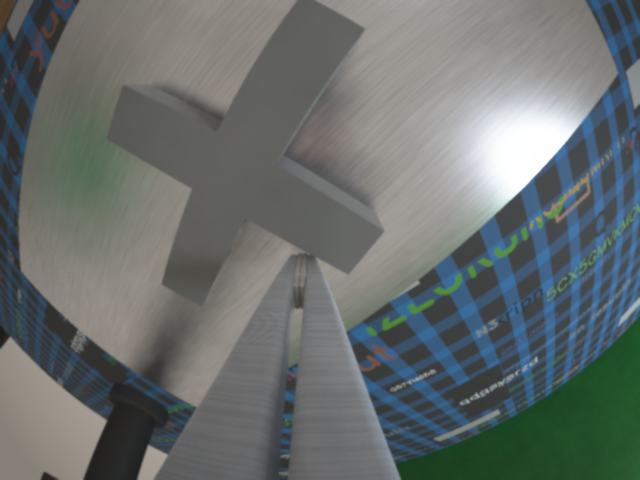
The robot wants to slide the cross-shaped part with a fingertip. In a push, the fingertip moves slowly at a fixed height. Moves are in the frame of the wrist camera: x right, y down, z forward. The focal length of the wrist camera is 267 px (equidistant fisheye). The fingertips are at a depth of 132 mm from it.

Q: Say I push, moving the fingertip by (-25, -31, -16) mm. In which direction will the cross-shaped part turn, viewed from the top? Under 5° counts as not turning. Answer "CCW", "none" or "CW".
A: none
